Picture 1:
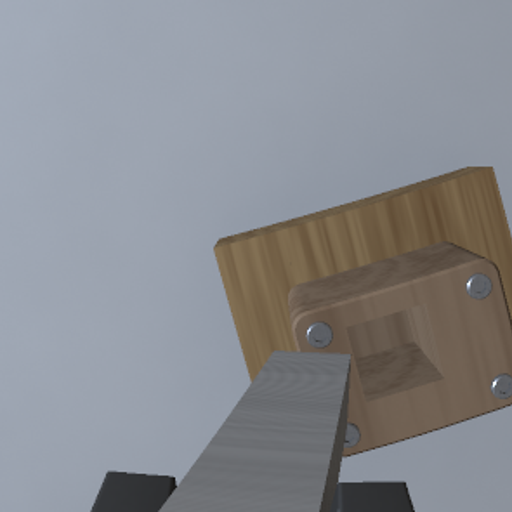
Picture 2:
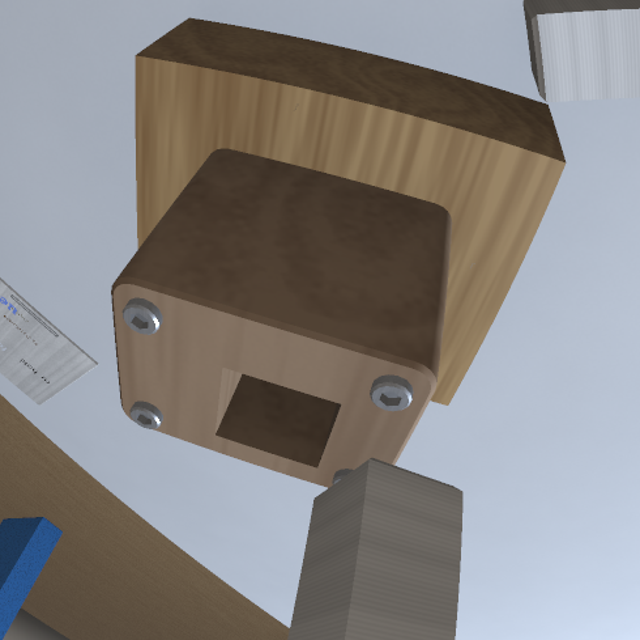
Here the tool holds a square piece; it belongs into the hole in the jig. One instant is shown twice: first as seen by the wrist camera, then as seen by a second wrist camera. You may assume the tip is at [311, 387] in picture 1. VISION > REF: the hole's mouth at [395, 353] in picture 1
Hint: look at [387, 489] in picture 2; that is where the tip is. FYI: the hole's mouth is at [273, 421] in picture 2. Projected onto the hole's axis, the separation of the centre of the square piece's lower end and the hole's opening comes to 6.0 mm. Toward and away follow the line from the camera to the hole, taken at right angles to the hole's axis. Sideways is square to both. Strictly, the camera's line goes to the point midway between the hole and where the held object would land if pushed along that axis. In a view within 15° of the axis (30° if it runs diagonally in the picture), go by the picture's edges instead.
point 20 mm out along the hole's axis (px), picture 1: [412, 378]
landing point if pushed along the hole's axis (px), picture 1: [309, 380]

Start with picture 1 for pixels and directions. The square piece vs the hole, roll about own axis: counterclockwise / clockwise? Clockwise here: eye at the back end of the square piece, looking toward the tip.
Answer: clockwise
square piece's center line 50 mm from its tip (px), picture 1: [281, 467]
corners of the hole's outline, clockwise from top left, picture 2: [222, 367], [341, 404], [317, 468], [215, 435]
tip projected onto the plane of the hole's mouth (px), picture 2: [394, 456]
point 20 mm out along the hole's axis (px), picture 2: [229, 535]

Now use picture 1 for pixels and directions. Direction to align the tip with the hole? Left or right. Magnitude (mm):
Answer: right, 19 mm

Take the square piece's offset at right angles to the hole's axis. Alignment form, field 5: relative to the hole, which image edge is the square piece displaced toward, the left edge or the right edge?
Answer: Left edge

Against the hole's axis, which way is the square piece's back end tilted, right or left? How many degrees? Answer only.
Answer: left, 6°

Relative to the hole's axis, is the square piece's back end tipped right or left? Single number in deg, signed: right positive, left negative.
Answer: -6
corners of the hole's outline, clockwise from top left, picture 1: [345, 327], [425, 303], [444, 378], [366, 402]

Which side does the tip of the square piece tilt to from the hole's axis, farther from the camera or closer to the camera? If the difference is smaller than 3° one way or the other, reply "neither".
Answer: farther

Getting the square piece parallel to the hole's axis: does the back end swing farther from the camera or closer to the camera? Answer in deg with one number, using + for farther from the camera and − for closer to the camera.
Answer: 5
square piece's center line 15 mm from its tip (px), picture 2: [376, 588]

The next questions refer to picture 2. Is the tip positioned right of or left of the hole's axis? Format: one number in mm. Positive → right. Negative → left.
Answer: 19

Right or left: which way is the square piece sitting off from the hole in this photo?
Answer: right

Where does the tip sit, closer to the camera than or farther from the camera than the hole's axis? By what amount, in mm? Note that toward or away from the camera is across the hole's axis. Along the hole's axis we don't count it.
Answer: farther, 1 mm

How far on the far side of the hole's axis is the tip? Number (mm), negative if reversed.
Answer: 1
